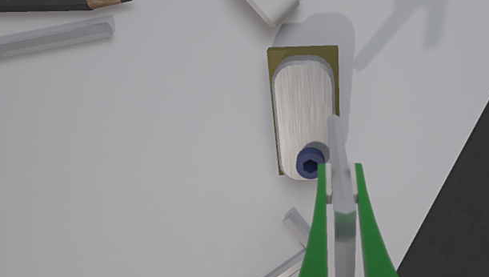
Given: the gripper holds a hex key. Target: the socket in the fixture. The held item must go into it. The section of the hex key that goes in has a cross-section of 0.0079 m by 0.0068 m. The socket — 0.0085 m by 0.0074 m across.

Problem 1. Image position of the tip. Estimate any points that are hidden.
(333, 121)

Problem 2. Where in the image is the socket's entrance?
(310, 166)

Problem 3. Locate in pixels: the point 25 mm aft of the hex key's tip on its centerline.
(336, 142)

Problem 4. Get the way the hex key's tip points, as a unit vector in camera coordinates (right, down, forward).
[-0.04, -0.49, 0.87]

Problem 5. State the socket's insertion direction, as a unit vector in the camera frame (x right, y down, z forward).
[-0.03, -0.46, 0.89]

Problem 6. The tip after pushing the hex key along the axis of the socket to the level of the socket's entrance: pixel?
(333, 119)

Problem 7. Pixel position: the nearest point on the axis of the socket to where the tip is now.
(310, 168)

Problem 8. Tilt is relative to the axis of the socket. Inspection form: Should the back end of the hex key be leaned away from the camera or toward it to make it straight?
The back end should be leaned 2° toward the camera.

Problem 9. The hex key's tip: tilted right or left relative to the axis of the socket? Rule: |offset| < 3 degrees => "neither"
neither

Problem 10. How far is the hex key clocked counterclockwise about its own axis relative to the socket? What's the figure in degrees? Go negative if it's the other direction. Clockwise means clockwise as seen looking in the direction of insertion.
-1

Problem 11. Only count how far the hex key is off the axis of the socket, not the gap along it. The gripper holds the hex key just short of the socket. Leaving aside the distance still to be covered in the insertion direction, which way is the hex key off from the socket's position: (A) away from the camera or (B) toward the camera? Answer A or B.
B

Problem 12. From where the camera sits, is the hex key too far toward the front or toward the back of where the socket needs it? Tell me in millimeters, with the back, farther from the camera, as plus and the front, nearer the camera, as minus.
-26.4 mm
